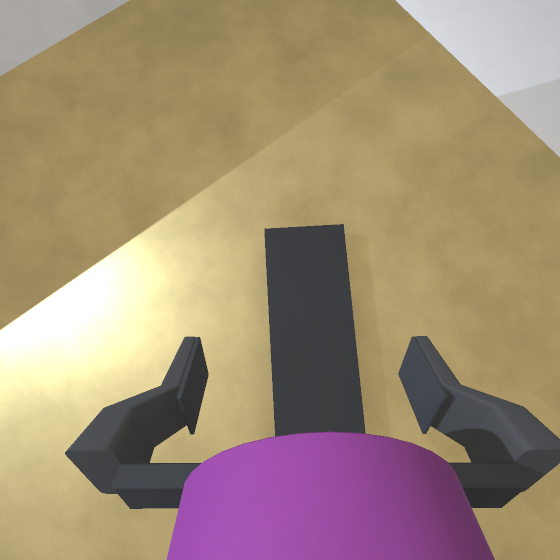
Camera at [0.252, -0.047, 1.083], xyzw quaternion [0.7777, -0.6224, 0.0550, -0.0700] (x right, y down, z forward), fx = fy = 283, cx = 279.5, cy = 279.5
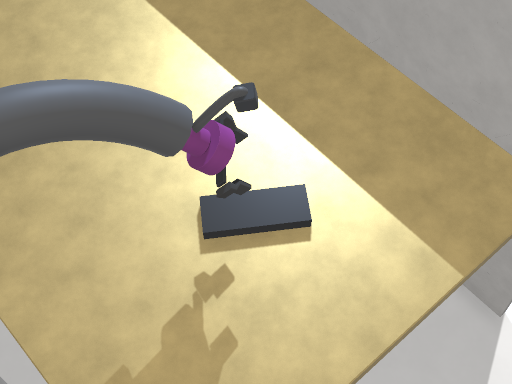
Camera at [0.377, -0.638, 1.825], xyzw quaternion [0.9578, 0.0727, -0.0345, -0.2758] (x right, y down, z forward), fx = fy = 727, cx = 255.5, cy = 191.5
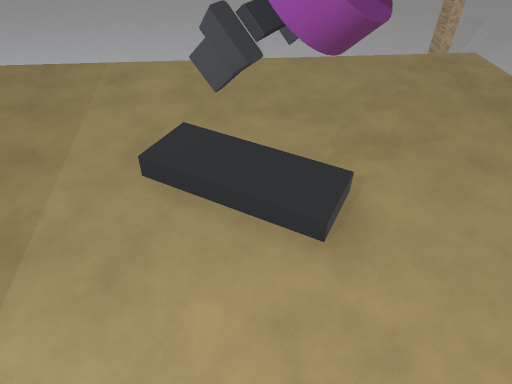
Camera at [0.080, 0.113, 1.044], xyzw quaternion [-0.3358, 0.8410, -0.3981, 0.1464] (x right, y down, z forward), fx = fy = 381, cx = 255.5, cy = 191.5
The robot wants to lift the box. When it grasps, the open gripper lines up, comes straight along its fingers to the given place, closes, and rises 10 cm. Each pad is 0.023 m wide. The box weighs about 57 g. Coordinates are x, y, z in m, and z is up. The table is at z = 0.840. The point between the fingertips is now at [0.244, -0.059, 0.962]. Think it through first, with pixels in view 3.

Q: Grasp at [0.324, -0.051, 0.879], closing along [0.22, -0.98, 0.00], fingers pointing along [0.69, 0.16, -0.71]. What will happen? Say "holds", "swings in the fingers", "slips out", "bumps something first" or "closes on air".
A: Open fingertips: [139, 147] and [203, 105]
Their height above the table: 0.039 m
Way in: clear.
Between the pads: nothing. They close 0.014 m short of it.
Answer: closes on air
